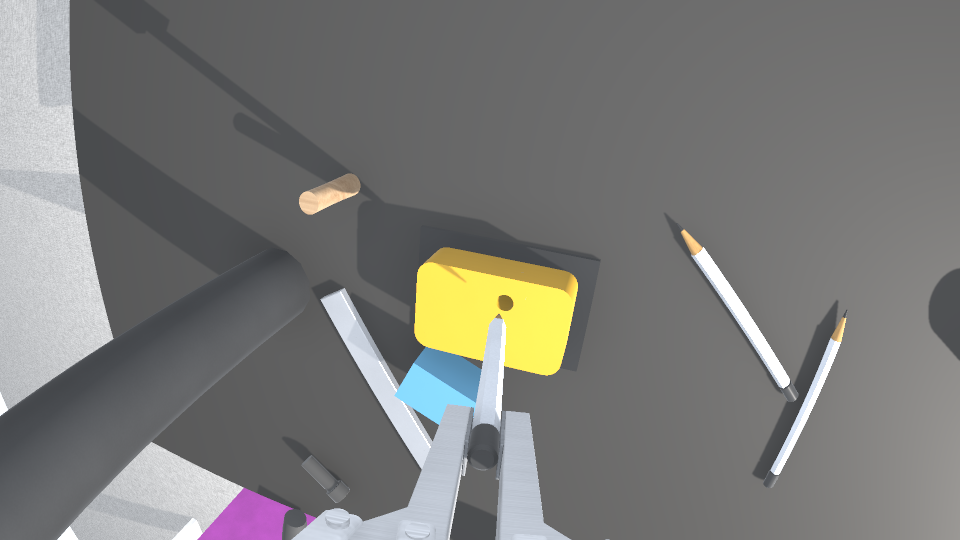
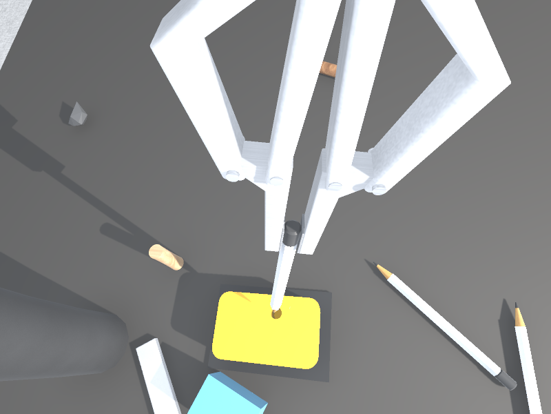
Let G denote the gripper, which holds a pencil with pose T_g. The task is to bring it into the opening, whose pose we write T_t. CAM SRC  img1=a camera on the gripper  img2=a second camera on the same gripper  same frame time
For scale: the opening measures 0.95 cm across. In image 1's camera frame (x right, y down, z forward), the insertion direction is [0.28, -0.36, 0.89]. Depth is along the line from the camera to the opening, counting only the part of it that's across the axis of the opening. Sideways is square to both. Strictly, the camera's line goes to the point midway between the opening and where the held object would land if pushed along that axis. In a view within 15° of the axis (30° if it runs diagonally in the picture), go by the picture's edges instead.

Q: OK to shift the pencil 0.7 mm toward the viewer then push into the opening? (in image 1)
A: No. Swing the pencil's tail end 6 degrees to the left and 15 degrees away from the viewer, pivoting on its leading end. Then make that move, and push it straight in.

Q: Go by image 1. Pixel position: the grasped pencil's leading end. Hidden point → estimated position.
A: (498, 314)

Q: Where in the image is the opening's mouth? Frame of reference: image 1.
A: (504, 303)

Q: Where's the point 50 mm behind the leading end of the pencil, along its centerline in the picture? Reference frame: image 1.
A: (495, 347)

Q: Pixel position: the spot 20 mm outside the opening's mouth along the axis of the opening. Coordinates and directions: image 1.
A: (495, 319)

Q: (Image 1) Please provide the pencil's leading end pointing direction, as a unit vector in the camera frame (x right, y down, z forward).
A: [0.07, -0.19, 0.98]

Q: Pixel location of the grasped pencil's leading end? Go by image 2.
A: (273, 312)

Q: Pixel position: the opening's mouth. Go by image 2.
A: (276, 313)

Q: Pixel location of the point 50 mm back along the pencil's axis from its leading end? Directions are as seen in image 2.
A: (278, 291)

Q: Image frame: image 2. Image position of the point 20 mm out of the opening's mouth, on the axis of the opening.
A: (272, 310)

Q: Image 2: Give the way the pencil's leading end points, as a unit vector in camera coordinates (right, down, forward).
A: [-0.07, 0.55, 0.83]

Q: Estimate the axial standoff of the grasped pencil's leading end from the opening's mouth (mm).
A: 12.3 mm

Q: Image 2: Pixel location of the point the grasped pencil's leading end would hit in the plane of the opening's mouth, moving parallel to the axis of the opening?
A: (276, 314)

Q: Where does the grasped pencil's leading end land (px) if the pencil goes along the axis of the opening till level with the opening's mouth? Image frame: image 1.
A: (504, 304)
